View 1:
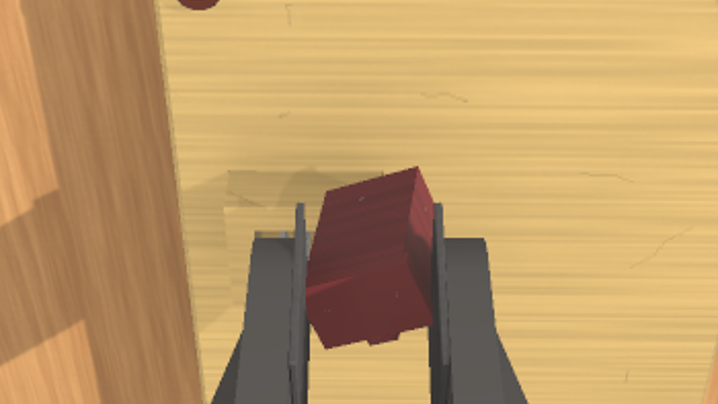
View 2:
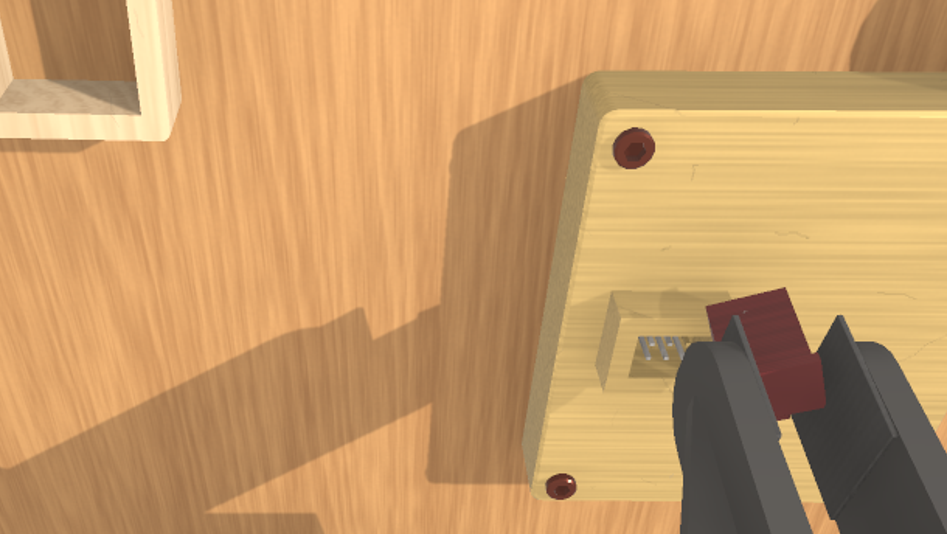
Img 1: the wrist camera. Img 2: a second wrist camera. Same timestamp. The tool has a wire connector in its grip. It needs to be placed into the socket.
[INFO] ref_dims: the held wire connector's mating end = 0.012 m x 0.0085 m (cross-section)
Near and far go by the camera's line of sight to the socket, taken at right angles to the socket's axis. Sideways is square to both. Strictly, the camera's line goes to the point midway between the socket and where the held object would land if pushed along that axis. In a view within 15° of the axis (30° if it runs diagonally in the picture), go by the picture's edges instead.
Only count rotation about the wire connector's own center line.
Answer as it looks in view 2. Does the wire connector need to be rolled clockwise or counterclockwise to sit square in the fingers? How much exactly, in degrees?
22° clockwise

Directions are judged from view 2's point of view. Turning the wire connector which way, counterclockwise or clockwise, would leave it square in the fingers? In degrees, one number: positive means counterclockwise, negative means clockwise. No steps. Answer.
-22
